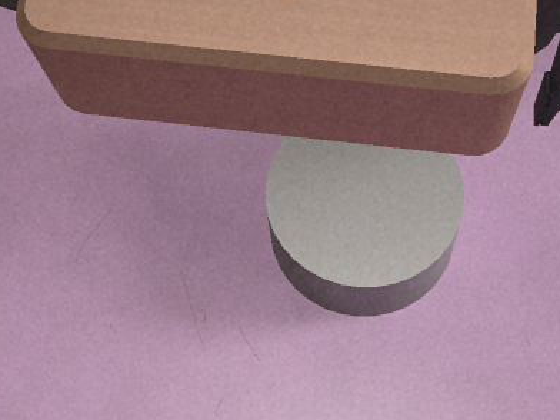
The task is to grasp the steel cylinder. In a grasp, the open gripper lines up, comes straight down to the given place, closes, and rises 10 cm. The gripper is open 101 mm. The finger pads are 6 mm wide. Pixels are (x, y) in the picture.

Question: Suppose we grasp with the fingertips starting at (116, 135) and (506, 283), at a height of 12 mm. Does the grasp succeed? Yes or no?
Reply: Yes
